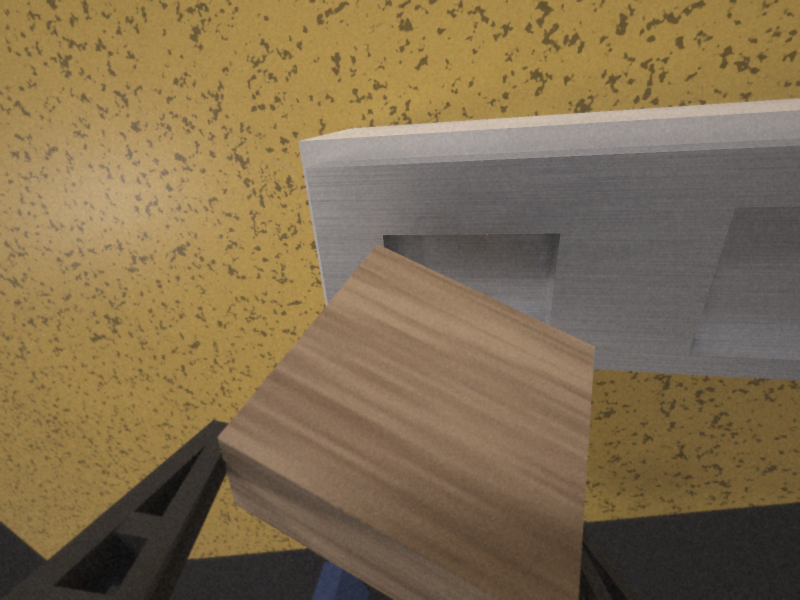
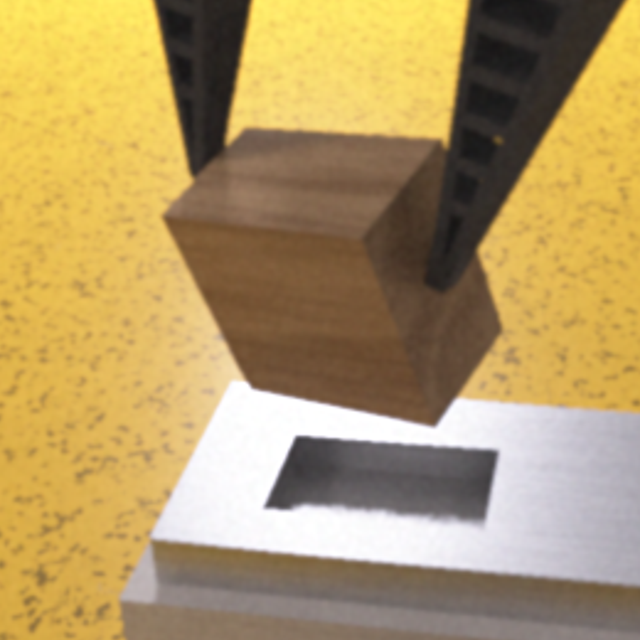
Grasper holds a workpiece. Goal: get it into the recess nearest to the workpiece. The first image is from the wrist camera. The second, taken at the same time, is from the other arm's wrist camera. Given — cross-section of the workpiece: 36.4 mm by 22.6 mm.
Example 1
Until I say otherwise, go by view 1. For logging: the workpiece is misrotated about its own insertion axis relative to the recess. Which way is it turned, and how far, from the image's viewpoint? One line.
clockwise 22 degrees
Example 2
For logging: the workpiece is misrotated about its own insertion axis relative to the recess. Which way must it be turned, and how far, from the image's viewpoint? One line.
counterclockwise 22 degrees
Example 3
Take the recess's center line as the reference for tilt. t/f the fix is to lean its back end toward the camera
true
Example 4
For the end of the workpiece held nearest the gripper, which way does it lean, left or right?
left
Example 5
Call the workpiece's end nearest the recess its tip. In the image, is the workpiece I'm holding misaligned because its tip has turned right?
Yes
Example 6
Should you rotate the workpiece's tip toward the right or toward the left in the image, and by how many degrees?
Toward the left, 13°
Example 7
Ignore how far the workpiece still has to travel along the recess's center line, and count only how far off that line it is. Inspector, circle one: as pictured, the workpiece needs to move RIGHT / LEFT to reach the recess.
Right
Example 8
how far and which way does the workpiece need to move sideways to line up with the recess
1 mm right
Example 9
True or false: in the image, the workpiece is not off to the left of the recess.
False
